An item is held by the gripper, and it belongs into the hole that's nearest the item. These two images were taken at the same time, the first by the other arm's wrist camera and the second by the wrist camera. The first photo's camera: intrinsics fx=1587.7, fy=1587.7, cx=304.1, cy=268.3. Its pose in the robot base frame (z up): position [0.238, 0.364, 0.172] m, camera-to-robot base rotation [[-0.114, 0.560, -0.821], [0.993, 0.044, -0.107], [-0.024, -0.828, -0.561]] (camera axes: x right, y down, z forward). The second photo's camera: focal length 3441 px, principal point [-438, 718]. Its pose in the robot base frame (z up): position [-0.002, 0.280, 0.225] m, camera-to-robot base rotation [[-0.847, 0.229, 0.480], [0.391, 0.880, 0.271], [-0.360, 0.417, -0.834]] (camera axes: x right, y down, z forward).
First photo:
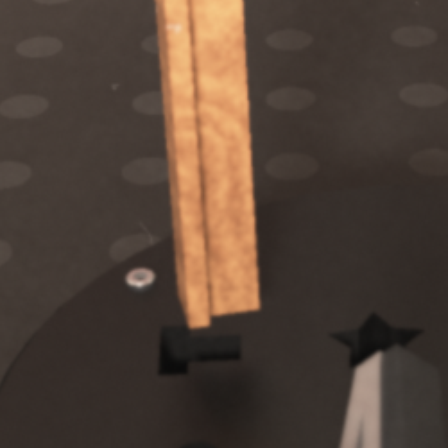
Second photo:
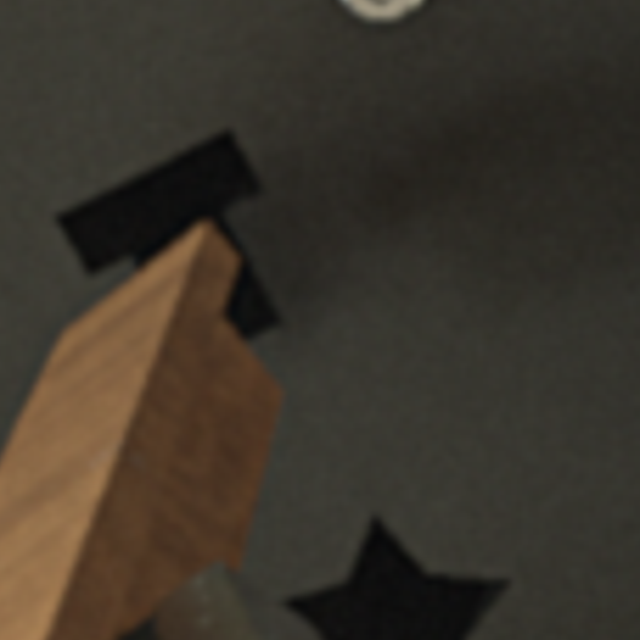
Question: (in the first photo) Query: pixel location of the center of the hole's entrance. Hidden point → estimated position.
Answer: [200, 348]

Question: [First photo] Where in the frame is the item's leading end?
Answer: [220, 306]

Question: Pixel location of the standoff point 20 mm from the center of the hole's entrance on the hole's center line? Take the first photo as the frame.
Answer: [191, 233]

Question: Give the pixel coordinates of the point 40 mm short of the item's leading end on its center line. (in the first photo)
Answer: [202, 37]

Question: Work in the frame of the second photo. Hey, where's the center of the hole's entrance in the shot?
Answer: [189, 259]

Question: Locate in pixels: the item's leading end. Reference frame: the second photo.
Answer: [192, 346]

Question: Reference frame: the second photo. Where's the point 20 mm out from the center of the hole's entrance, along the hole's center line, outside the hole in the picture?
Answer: [111, 372]

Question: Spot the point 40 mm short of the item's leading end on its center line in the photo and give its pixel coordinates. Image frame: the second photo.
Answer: [112, 572]

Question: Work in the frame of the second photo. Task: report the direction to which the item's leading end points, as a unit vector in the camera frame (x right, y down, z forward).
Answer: [0.26, -0.36, 0.90]

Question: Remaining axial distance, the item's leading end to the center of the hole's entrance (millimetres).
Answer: 7 mm

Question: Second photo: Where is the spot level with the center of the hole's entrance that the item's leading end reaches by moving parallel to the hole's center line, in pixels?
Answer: [218, 306]

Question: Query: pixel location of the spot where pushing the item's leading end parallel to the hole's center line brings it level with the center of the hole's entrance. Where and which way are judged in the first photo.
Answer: [222, 347]

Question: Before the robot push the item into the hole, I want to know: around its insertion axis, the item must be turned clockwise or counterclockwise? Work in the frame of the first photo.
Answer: Clockwise

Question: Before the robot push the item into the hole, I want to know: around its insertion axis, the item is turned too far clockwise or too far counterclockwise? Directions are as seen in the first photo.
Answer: Too far counterclockwise

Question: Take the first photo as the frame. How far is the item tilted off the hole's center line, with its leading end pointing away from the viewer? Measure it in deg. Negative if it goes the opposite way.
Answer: -7.7
